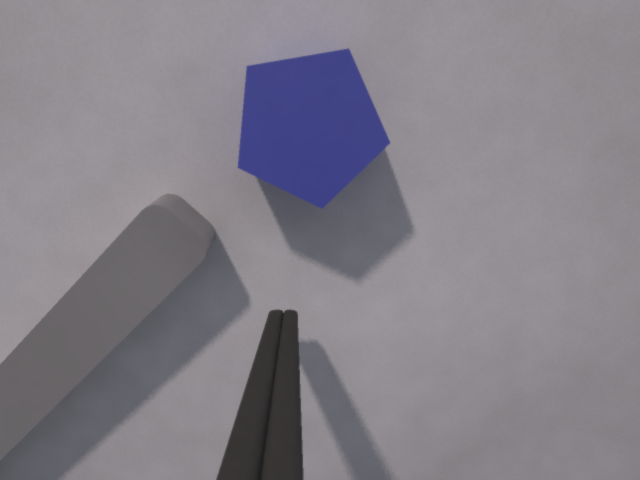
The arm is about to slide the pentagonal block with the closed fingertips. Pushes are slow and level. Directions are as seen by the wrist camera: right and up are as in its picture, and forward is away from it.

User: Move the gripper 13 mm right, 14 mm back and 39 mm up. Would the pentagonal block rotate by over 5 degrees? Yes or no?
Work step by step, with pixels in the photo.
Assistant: The push goes from (283, 316) to (327, 180).
In the photo, it goes mostly up.
The center of mass is at (309, 126).
The push's line passes right of the center of mass.
Pushing up, right of the center of mass, turns it counterclockwise.
Answer: Yes

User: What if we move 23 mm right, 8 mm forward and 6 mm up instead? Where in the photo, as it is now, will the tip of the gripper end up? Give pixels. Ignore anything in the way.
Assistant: (355, 294)

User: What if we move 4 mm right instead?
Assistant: (297, 316)

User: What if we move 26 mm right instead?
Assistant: (370, 316)

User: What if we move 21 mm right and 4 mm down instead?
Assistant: (353, 330)
